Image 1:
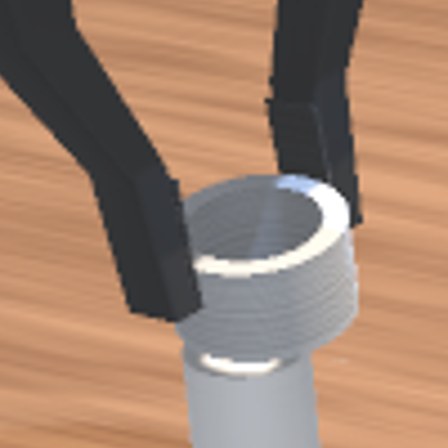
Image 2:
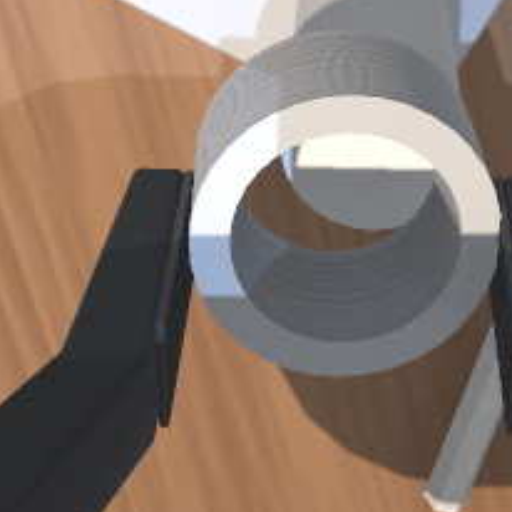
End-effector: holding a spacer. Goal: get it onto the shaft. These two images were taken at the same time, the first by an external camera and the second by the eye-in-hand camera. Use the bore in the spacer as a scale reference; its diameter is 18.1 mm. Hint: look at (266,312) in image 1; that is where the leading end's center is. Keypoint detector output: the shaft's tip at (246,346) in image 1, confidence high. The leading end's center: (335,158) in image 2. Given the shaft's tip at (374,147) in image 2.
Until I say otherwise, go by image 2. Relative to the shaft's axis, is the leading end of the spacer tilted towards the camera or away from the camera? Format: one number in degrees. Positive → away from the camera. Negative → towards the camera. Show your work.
If it were straight, the spacer would be seen about 29° from end-on
It's seen about 27° from end-on
Its tail end leans 29 - 27 = 2° towards the camera, so its leading end points away from the camera
Final answer: 2
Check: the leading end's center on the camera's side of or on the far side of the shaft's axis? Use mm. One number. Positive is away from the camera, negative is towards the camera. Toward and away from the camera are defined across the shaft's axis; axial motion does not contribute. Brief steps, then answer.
Image 2: leading end at (335,158), shaft at (374,147)
Image 1: leading end at (266,312), shaft at (246,346)
Let g be the gap along the axis, d the offset away from image 2's camera, and s the offset to the right in image 2
s ≈ -3.4 mm
In image 2 it looks 0.9 mm out along the axis: 0.47 g + 0.88 d + 0.03 s = 0.9
In image 1 it looks 4.1 mm out along the axis: 0.88 g + 0.35 d - 0.33 s = 4.1
Solving: g = 3.7 mm, d = -0.8 mm
Final answer: -0.8
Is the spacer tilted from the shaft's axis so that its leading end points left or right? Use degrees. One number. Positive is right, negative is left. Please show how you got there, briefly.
Leading end at (335,158)
10 mm back along its center line: (343,216)
If it were straight, that would be at (333,219)
The difference has a component of 9.9 px right
At about 12.46 px/mm, that's 9.9 / 12.46 = 0.8 mm
Its tail end leans asin(0.8 / 10) = 5° that way, so its leading end points left
Final answer: -5
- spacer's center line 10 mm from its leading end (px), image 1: (257,247)
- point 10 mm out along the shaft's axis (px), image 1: (239,278)
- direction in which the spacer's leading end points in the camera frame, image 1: [0.10, 0.84, 0.53]
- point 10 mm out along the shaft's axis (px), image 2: (375,205)
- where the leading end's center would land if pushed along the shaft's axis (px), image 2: (336,137)
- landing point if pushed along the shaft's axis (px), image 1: (269,337)
